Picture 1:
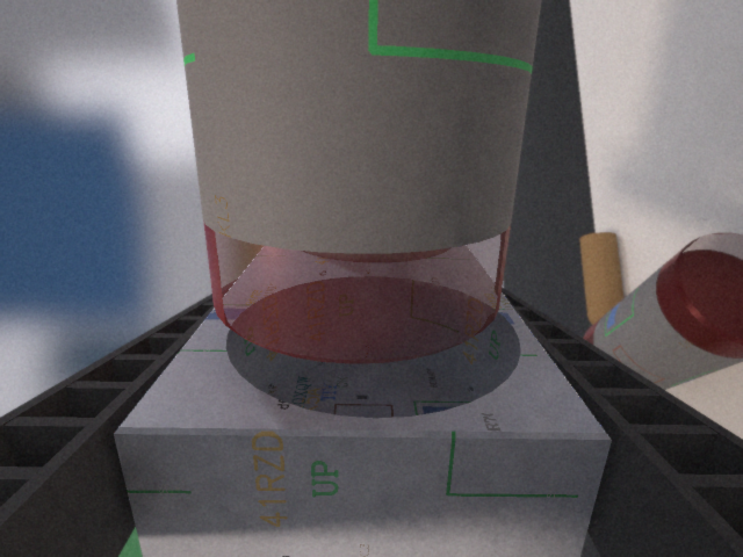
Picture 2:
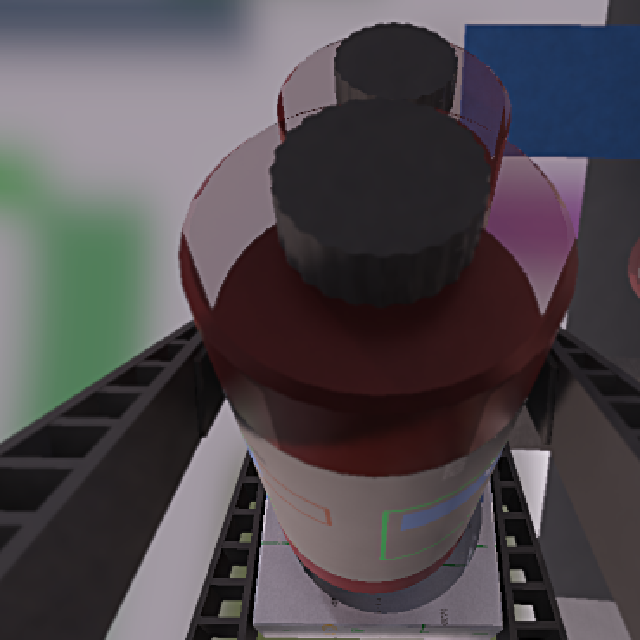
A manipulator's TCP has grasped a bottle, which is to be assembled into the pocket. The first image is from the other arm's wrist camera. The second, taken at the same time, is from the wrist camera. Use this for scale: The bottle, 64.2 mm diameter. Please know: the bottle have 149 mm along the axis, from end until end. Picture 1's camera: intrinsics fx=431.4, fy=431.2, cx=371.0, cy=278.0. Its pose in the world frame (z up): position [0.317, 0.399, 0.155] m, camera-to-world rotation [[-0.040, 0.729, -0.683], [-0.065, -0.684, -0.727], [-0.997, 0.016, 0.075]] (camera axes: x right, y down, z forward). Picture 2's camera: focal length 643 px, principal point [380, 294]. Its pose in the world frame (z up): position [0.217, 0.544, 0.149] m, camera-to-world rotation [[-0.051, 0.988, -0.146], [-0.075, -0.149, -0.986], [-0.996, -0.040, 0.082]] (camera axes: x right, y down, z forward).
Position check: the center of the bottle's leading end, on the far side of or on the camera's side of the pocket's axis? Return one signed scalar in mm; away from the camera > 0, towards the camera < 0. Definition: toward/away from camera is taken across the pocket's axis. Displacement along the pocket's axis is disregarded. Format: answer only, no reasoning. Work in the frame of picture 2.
3.2

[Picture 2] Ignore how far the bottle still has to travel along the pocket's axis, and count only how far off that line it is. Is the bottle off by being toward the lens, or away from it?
Away from the lens, 3.2 mm.

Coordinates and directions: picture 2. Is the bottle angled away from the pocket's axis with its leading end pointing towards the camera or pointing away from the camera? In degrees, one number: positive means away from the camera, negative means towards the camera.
0

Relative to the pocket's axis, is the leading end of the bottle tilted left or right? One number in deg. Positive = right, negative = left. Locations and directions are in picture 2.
0
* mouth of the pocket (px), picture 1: [373, 325]
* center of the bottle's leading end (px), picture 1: [358, 295]
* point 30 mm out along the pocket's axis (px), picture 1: [376, 197]
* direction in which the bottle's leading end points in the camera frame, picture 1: [-0.02, 0.93, 0.36]
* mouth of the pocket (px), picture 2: [384, 506]
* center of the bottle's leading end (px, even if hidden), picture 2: [373, 490]
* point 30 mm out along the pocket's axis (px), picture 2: [386, 477]
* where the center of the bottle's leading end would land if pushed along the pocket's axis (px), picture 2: [373, 496]
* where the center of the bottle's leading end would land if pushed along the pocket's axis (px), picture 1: [357, 319]

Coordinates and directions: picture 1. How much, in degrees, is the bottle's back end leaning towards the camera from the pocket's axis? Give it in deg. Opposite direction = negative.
0

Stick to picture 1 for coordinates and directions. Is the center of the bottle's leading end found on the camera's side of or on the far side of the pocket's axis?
far side

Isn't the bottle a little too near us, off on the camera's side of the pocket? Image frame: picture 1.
No
